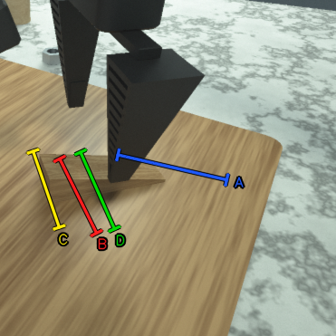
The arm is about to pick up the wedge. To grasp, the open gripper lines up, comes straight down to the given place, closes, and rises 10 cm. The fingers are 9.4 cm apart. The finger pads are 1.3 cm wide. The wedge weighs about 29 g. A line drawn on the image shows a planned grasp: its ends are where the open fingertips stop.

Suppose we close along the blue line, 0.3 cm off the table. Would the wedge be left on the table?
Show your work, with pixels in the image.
Open fingertips: (117, 154) and (226, 179)
Way in: clear.
The fingers overlap it by 0.5 cm from their tips.
They only catch its edge, so the first finger pushes it aside.
Answer: Yes.
